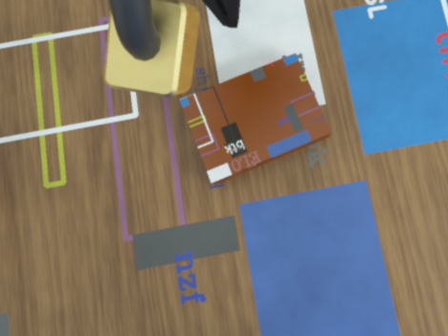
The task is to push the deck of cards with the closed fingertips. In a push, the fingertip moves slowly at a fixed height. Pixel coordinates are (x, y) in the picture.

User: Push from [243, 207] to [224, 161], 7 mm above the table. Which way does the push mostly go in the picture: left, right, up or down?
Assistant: up

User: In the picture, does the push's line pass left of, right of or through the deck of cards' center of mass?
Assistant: Left of it

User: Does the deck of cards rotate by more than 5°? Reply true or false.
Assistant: true
